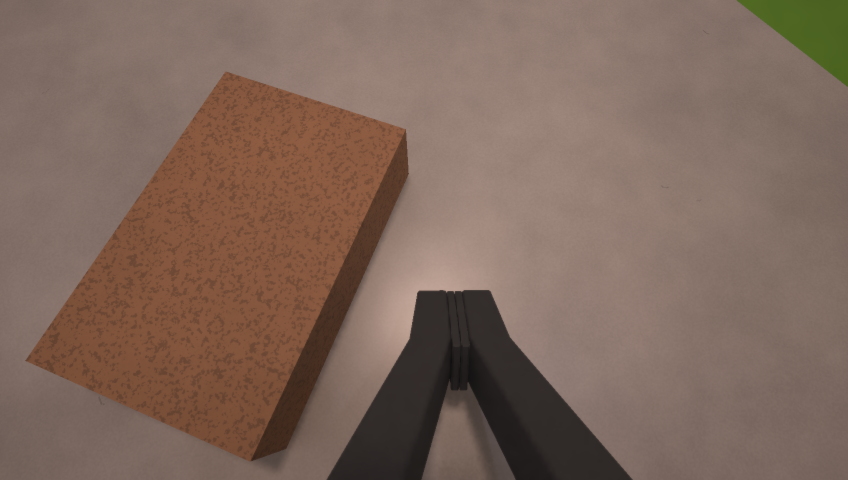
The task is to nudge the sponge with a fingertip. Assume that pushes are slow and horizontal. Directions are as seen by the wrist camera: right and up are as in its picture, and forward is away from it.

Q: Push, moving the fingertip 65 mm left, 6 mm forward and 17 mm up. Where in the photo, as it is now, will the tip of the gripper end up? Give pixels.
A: (260, 257)

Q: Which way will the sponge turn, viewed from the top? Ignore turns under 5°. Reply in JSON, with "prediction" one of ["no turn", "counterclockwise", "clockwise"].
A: {"prediction": "no turn"}

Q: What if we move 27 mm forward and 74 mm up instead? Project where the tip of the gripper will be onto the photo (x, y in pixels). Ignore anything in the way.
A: (448, 109)

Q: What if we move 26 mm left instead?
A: (371, 311)

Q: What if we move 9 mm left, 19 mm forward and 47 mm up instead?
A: (425, 174)
